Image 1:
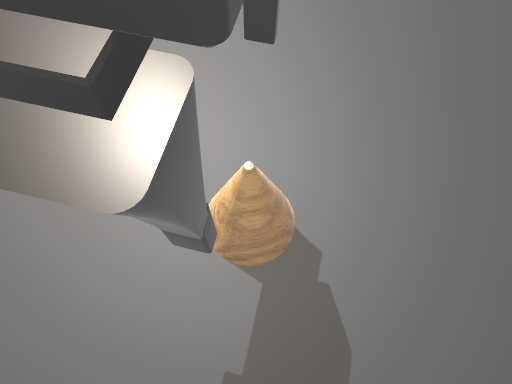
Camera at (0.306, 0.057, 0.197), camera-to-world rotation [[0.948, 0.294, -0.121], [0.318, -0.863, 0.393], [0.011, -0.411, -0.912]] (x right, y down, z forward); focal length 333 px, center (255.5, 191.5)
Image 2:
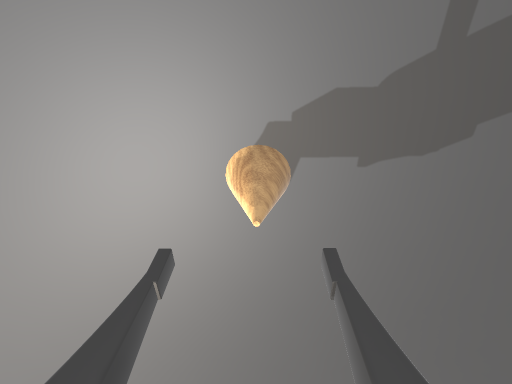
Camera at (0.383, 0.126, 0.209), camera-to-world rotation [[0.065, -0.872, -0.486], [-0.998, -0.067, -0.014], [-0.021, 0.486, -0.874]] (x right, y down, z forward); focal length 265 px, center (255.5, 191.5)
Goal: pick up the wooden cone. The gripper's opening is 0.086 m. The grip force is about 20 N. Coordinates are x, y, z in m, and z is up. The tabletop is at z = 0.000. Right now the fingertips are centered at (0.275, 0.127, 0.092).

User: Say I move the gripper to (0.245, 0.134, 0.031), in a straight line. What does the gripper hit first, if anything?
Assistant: Nothing

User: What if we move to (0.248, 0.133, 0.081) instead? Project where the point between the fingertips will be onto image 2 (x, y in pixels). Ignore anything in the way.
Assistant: (236, 273)

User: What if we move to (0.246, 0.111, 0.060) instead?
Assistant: (268, 256)
